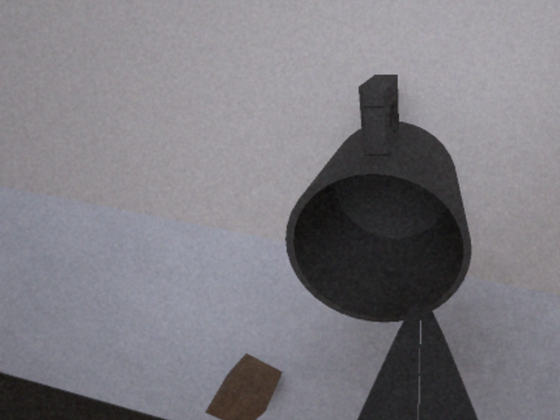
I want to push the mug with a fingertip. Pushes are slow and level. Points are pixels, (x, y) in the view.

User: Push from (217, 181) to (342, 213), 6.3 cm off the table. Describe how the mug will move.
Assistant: It slides along with almost no turn.
